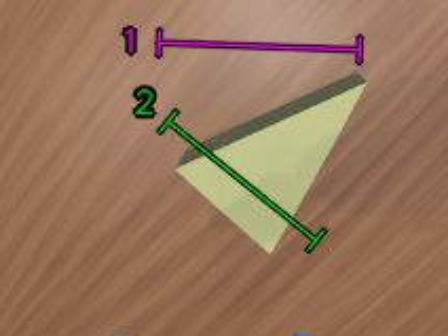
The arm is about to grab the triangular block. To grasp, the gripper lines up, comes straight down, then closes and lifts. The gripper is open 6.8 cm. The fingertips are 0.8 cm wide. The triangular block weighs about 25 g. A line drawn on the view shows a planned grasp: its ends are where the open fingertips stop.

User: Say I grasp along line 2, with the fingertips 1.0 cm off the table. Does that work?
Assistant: Yes.
